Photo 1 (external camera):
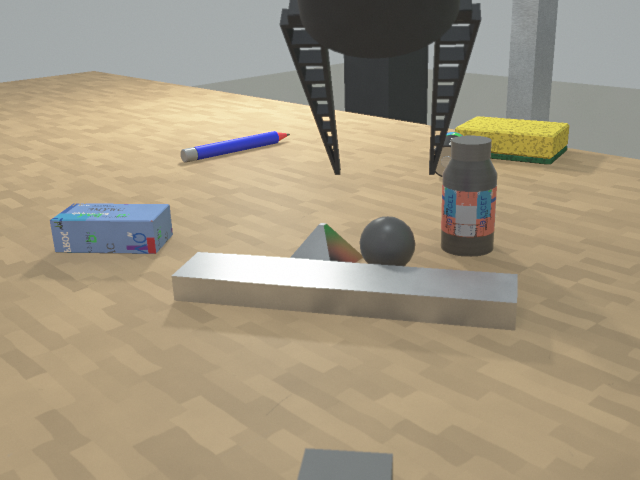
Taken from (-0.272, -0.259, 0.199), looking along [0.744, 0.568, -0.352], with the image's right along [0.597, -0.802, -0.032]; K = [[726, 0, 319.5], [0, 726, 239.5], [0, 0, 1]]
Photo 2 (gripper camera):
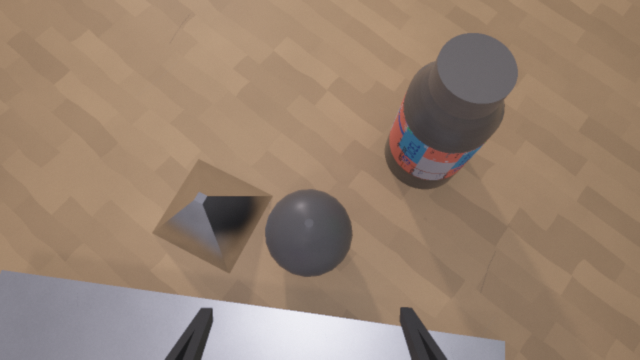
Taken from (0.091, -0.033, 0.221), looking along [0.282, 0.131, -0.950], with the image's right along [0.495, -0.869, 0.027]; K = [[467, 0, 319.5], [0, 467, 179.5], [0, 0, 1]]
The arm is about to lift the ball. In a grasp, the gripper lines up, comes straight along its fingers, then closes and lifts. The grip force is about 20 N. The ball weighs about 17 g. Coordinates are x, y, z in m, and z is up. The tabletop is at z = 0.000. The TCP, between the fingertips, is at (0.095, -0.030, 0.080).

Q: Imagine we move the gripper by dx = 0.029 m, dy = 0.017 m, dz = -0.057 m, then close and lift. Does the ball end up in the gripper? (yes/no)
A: yes
